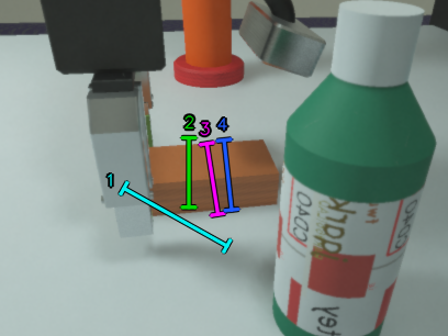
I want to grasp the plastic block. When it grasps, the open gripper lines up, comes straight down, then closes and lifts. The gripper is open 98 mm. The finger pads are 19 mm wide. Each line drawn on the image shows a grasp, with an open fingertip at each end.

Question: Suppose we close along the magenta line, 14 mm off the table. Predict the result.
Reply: It's held firmly, and lifts cleanly.
